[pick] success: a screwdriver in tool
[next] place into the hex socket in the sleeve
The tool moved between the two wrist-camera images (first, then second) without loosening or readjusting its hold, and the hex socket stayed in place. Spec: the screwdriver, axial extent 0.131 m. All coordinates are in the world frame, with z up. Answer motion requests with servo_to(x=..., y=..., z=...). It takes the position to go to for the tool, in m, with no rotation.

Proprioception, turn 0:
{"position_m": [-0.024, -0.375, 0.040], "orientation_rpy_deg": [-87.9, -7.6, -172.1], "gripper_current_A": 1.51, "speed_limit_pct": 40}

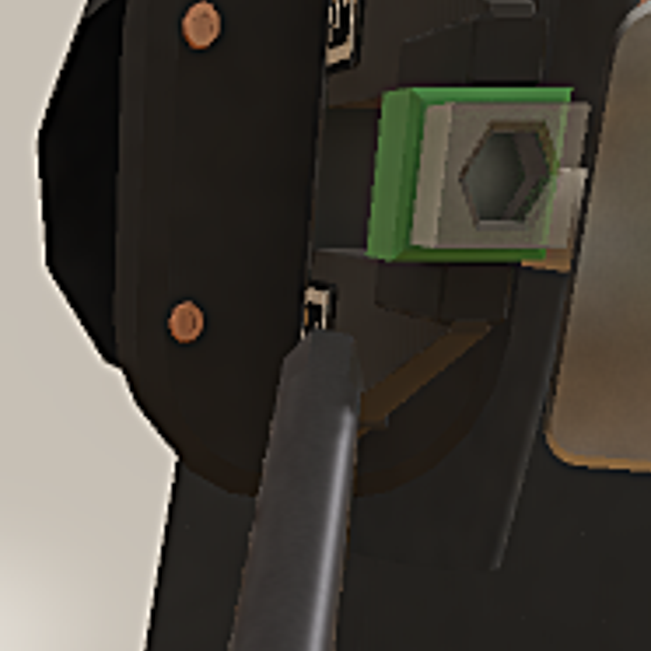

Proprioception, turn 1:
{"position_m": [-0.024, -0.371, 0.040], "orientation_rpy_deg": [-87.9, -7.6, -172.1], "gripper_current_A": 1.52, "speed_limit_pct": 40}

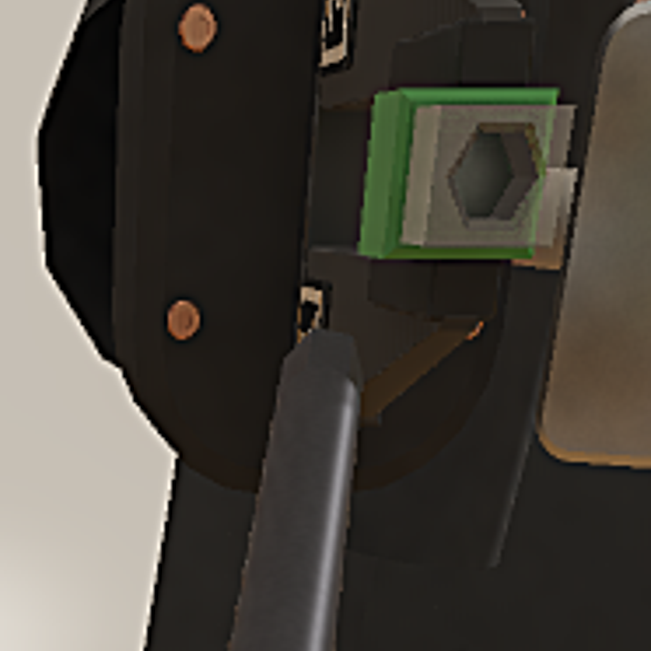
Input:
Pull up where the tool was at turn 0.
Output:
[-0.024, -0.375, 0.040]
